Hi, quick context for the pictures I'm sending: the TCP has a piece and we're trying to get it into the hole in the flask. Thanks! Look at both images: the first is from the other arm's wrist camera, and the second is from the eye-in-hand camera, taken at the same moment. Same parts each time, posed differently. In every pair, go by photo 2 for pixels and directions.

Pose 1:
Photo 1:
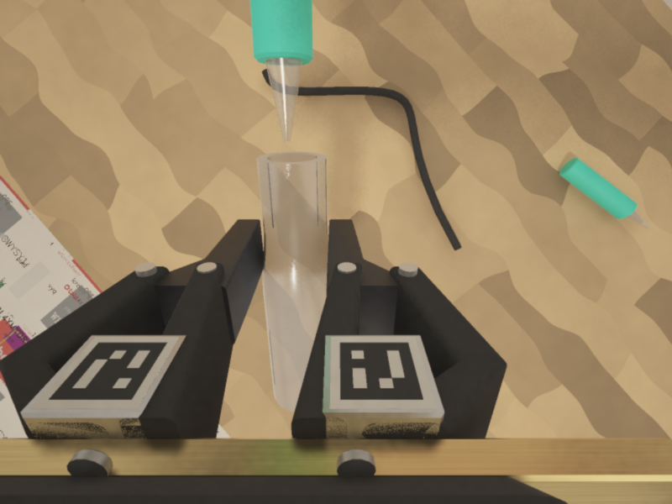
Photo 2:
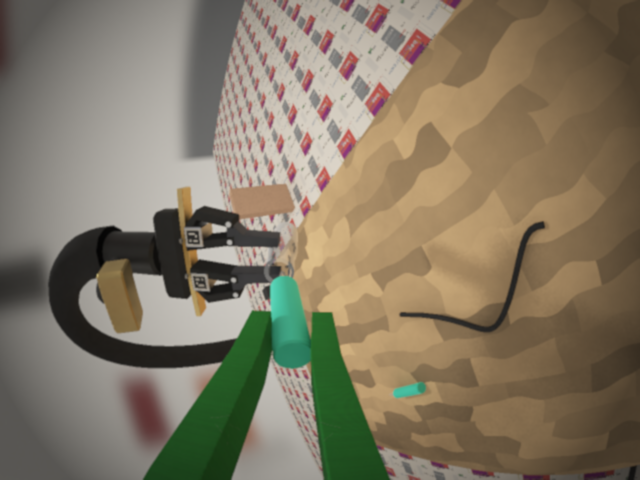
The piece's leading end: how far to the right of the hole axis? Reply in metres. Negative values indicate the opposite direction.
0.0025
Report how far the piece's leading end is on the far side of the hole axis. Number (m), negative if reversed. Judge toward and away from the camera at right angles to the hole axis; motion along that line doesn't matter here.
-0.0023

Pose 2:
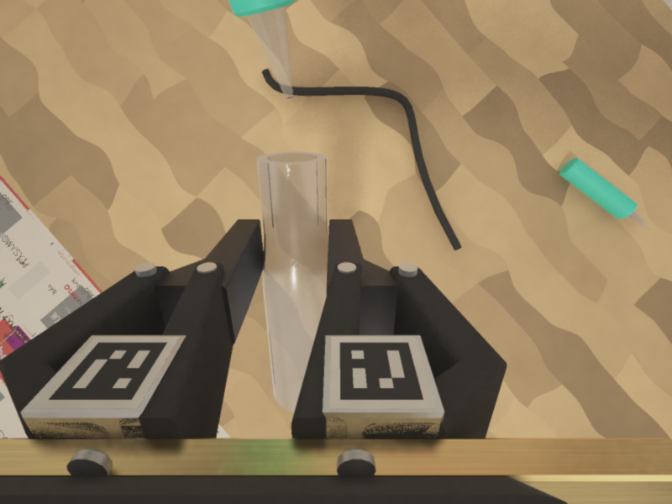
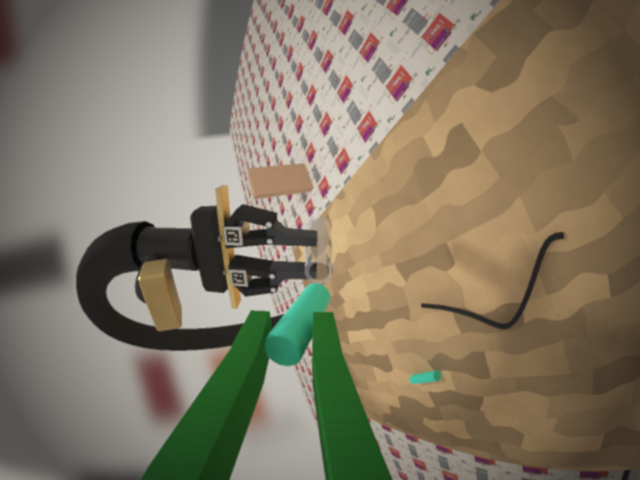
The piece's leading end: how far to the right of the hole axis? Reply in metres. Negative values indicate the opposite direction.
0.0041
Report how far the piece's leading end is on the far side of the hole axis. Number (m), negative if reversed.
-0.0001

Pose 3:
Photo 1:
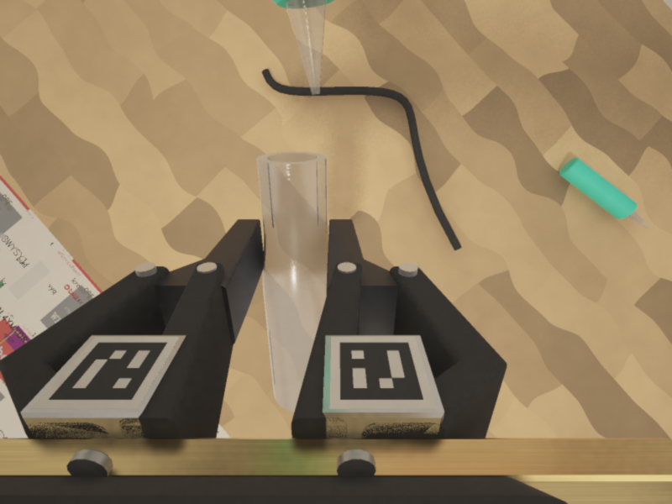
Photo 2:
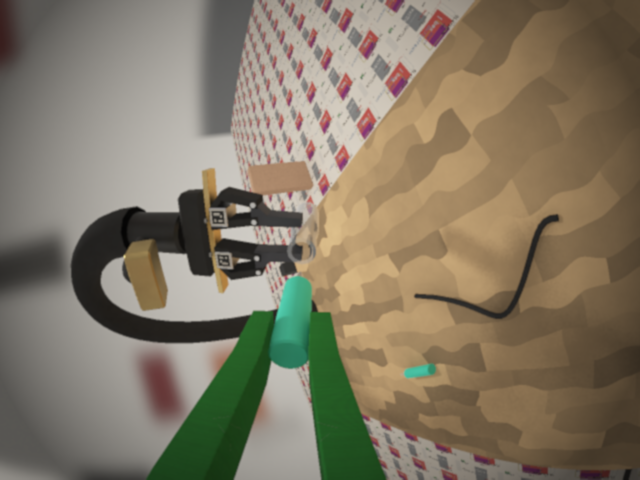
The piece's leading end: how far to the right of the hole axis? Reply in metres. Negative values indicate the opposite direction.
0.0012
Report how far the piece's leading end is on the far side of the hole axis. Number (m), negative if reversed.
0.0082

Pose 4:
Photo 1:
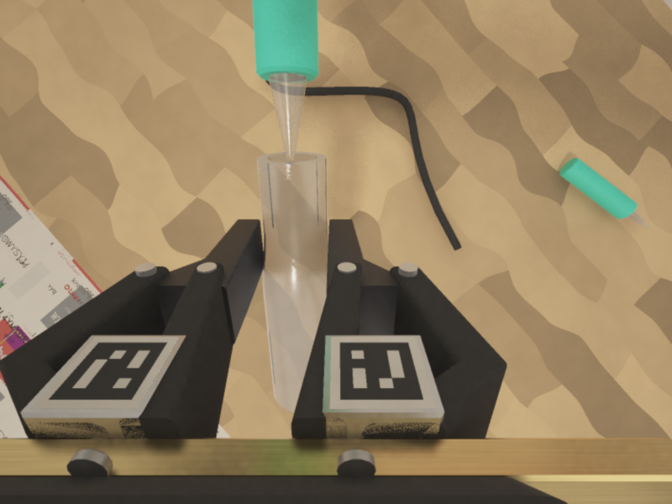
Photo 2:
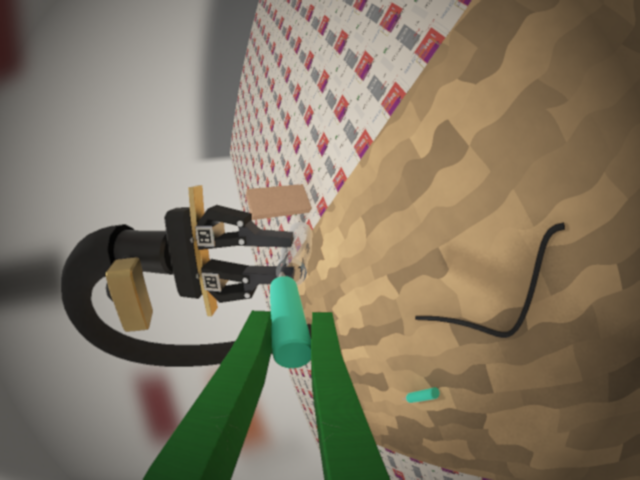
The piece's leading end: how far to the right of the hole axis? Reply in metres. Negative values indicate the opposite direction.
-0.0067
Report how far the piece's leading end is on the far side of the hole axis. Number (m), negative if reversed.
0.0022

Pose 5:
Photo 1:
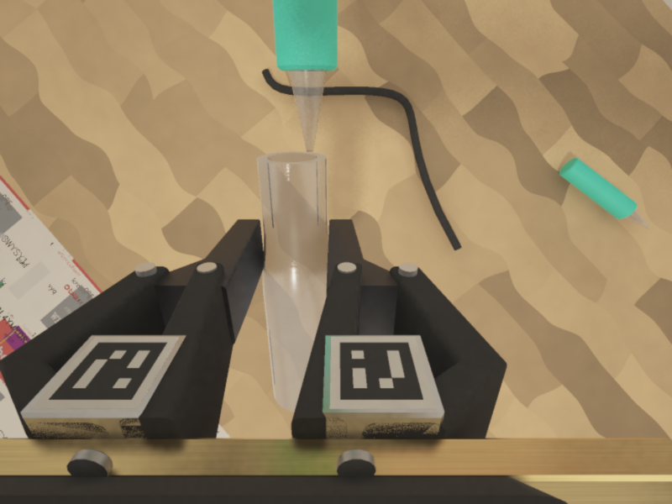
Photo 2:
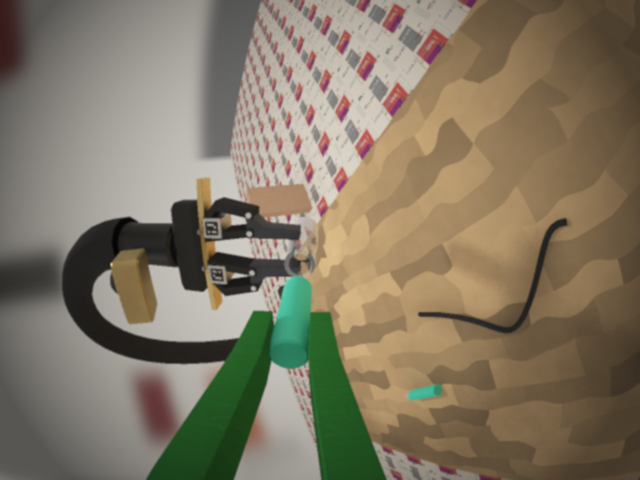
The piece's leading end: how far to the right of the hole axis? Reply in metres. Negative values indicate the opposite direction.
0.0014
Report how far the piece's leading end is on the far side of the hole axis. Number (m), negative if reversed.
0.0057

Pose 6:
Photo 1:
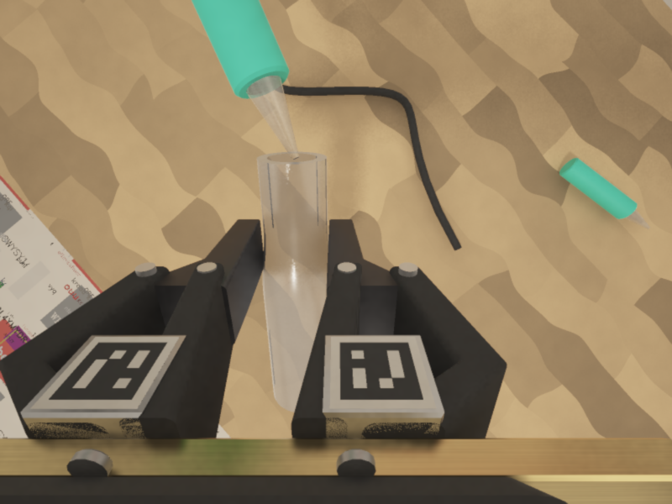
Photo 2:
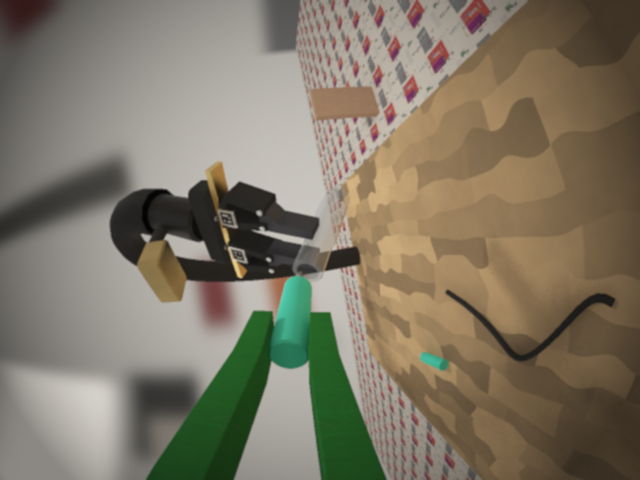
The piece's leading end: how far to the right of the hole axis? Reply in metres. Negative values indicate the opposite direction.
-0.0044
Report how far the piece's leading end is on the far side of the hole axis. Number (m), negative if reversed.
0.0034
